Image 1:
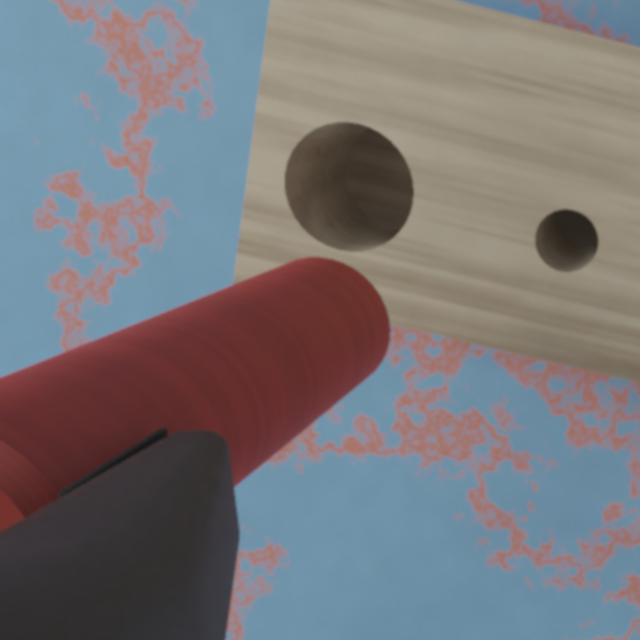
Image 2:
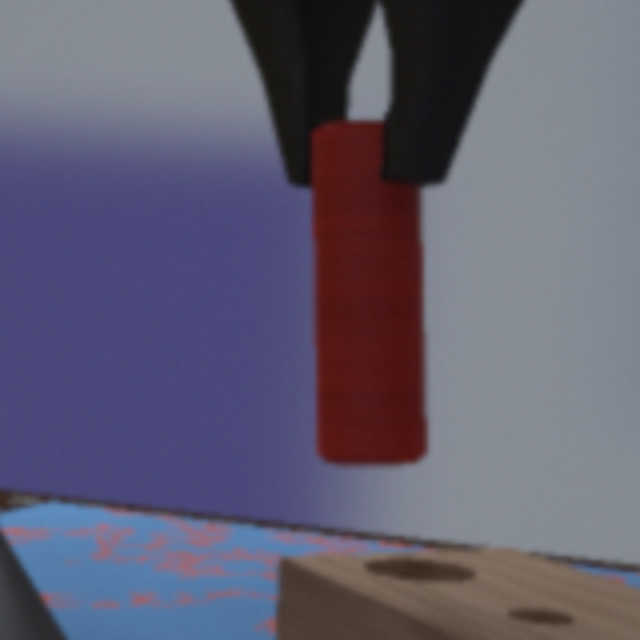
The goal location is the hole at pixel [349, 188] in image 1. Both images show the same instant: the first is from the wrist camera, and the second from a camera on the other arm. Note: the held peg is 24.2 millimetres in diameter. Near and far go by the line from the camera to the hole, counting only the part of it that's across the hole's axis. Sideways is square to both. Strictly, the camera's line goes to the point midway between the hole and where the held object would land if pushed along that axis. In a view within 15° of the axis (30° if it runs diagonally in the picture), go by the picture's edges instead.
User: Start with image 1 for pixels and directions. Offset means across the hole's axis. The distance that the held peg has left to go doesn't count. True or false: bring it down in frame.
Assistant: False

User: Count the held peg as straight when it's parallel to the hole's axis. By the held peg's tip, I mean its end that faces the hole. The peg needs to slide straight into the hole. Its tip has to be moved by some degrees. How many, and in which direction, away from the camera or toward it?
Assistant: 5 degrees, away from the camera.
